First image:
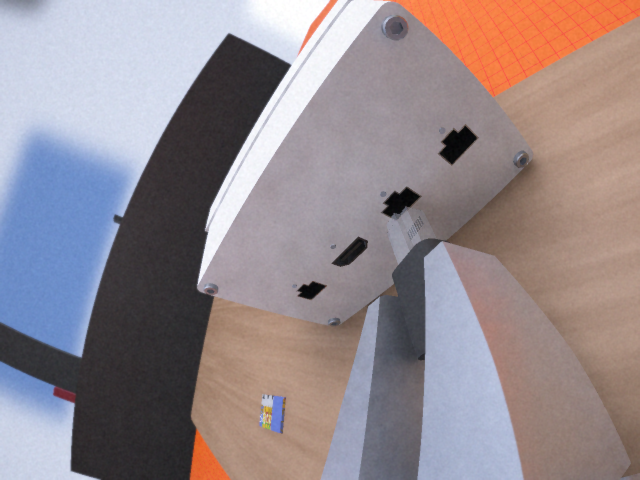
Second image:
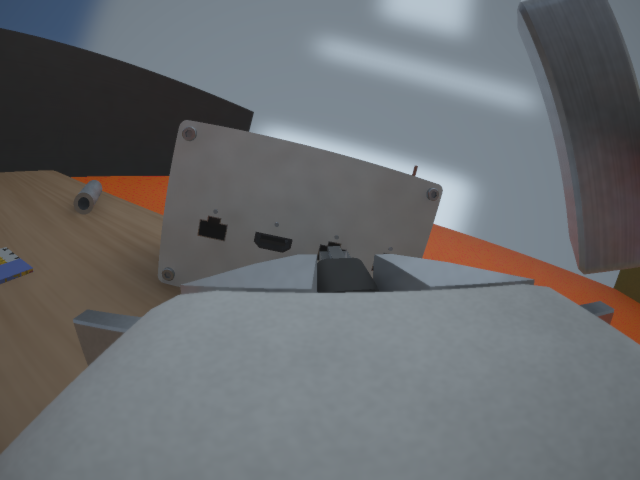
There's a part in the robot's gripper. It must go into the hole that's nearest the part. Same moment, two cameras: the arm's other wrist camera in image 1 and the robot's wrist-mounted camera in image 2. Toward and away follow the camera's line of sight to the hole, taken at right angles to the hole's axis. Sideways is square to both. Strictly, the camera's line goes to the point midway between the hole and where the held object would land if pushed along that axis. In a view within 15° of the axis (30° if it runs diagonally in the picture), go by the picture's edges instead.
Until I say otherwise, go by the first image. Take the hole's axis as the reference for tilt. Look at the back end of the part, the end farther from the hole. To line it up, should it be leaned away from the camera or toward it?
Toward it
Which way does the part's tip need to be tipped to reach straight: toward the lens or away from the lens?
Away from the lens, by 3°.
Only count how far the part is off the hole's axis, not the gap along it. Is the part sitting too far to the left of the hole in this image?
Yes
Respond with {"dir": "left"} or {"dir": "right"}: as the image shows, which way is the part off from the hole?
{"dir": "left"}
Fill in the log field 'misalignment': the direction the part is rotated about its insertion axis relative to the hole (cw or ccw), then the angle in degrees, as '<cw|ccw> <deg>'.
ccw 14
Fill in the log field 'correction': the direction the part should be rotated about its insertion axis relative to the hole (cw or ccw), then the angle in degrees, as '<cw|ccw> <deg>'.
cw 14
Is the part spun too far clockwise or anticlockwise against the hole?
anticlockwise
